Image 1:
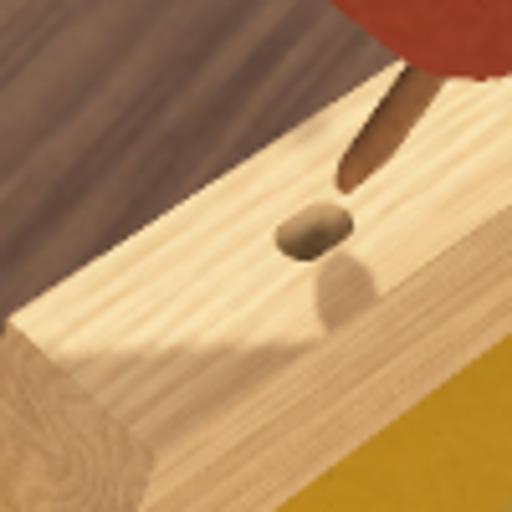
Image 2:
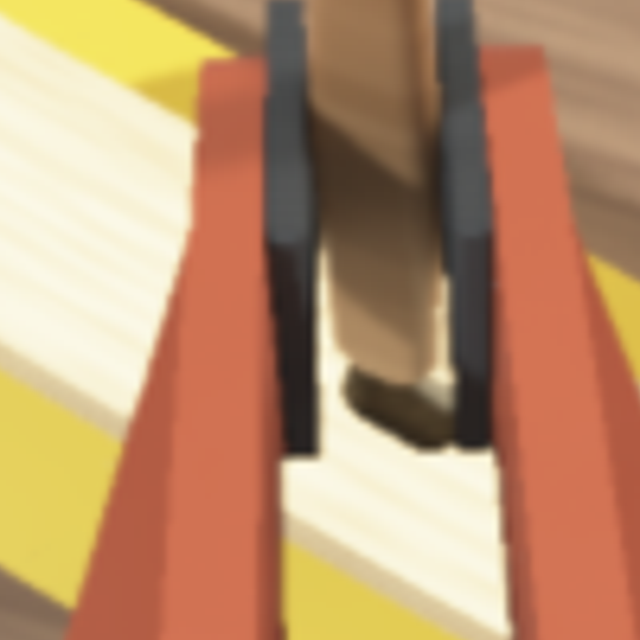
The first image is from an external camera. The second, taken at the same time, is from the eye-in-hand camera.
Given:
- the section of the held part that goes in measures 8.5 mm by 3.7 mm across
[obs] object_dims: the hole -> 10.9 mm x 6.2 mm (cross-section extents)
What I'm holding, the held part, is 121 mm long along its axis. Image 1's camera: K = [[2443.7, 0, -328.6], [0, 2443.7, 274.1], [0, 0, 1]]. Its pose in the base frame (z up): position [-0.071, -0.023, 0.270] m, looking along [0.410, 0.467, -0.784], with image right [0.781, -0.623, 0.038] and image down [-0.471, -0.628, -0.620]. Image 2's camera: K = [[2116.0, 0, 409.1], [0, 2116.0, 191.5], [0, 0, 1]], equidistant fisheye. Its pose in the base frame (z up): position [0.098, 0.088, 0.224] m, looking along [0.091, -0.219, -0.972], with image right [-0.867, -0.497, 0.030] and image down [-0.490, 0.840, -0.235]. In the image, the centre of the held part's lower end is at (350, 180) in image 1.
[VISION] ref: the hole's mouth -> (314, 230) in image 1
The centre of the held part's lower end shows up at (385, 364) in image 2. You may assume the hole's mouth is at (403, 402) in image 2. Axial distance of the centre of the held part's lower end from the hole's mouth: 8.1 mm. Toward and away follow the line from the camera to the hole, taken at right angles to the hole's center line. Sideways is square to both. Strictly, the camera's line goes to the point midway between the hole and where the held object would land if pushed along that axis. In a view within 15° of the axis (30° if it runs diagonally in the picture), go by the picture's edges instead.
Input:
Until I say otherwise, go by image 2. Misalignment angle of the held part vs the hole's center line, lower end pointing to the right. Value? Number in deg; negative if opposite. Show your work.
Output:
Lower end at (385, 364)
50 mm back along its center line: (372, 66)
If it were straight, that would be at (403, 219)
The difference has a component of 30.7 px to the left
At about 18.38 px/mm, that's 30.7 / 18.38 = 1.7 mm
Its rear end leans asin(1.7 / 50) = 2° that way, so its lower end points to the right
Answer: 2
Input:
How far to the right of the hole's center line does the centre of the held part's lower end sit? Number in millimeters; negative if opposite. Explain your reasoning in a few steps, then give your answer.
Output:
Lower end at (385, 364), hole at (403, 402)
Gap along the axis ≈ 8.1 mm
Pushed straight in, it lands at (383, 380)
Its miss has a component of 20.4 px to the left
Scale that way ≈ 12.41 px/mm
Offset = 20.4 / 12.41 = 1.6 mm
Answer: -1.6
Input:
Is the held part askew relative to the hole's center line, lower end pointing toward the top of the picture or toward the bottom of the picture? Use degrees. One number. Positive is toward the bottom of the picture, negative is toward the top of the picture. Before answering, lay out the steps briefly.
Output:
Lower end at (385, 364)
50 mm back along its center line: (372, 66)
If it were straight, that would be at (403, 219)
The difference has a component of 157.2 px toward the top of the picture
At about 17.76 px/mm, that's 157.2 / 17.76 = 8.9 mm
Its rear end leans asin(8.9 / 50) = 10° that way, so its lower end points toward the bottom of the picture
Answer: 10
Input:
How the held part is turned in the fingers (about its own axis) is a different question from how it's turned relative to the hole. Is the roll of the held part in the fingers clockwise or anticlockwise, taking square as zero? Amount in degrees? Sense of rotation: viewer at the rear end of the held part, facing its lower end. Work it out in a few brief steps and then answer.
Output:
Across its lower end, its midline runs from (355, 351) to (415, 376)
Square in the fingers, that would run from (352, 365) to (418, 362)
So it's rolled about 26° clockwise
Answer: clockwise, 26°
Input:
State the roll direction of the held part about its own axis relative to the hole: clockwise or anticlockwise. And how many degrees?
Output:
anticlockwise, 6°
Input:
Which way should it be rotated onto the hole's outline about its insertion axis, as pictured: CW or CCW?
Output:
CW
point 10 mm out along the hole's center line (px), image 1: (335, 174)
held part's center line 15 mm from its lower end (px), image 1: (410, 95)
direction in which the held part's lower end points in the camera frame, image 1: [-0.21, 0.58, 0.79]
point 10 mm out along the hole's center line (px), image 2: (407, 384)
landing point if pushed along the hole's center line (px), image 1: (332, 225)
